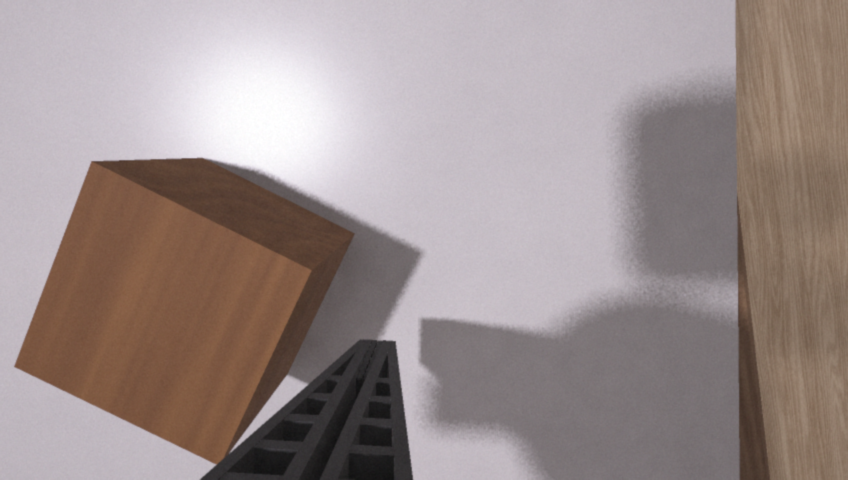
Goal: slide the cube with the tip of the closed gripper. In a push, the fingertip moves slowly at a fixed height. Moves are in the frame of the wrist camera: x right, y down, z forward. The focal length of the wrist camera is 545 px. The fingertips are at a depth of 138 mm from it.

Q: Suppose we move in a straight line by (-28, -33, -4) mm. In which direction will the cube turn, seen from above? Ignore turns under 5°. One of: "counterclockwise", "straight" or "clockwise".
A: counterclockwise

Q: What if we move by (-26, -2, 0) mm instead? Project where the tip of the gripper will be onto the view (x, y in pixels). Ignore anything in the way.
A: (274, 358)

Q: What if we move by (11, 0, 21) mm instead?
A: (422, 349)
